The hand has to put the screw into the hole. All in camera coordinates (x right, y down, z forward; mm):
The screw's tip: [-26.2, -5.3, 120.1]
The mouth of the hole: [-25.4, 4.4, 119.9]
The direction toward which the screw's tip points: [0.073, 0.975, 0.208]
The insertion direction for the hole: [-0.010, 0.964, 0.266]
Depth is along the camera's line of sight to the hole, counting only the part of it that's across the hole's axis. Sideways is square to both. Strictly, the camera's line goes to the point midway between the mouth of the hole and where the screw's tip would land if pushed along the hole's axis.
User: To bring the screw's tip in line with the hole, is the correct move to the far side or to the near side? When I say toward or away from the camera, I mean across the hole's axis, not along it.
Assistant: near side

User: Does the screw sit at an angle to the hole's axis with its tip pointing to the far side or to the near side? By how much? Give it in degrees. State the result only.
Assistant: near side, 4°

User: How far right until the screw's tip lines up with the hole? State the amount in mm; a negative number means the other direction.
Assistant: 0

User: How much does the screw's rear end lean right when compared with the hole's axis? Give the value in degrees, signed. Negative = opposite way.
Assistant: -4
